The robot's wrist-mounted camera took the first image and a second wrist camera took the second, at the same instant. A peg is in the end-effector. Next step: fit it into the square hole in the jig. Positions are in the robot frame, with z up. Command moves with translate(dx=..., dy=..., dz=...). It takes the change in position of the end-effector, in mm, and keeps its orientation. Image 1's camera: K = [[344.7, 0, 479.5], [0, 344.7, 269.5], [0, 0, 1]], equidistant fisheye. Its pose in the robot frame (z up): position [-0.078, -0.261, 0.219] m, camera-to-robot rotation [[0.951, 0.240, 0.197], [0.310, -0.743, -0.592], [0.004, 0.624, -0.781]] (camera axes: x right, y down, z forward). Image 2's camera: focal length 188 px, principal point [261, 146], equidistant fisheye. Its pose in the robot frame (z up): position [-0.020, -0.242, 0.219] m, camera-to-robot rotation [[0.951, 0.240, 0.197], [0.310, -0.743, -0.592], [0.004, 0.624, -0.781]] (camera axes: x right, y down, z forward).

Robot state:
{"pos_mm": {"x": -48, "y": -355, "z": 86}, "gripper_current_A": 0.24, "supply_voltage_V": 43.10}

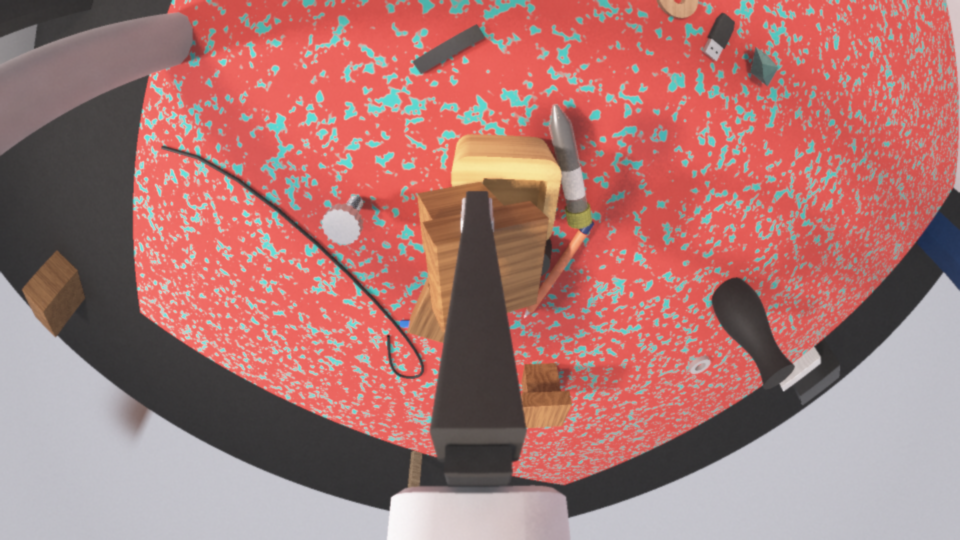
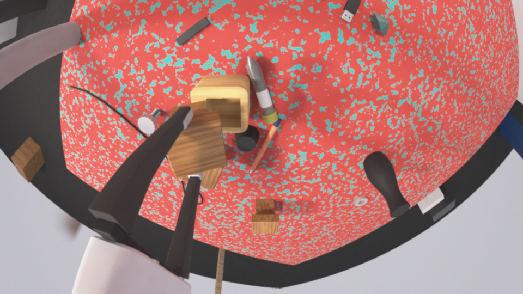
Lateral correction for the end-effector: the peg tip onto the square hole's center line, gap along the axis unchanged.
translate(dx=35, dy=11, dz=0)
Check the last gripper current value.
0.24 A
